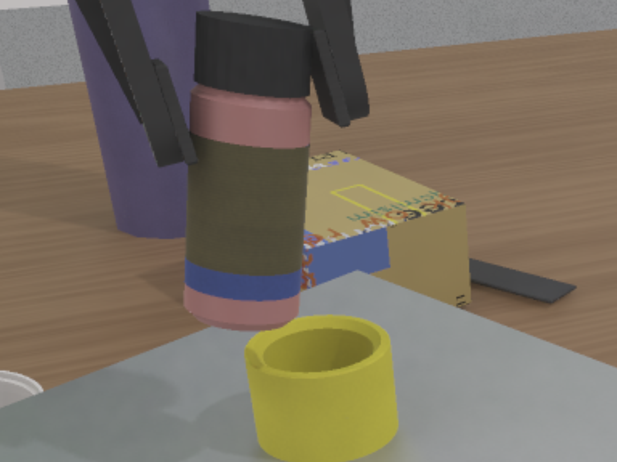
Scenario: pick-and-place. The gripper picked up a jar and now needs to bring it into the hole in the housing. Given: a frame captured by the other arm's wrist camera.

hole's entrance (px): (317, 343)
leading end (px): (241, 317)
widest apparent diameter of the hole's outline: 111 px
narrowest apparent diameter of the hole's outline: 47 px
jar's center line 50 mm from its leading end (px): (253, 57)
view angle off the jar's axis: 73°
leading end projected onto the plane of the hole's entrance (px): (250, 373)
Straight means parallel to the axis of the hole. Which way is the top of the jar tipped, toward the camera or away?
away
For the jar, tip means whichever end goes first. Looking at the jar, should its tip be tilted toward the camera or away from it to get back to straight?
away
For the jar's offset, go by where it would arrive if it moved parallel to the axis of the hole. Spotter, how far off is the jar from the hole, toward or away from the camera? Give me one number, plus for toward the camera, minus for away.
+10.4 mm
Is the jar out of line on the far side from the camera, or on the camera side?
On the camera side, 10.4 mm.
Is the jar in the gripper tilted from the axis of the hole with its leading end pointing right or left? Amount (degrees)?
left, 11°
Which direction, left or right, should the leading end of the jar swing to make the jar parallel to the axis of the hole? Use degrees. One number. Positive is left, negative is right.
-11
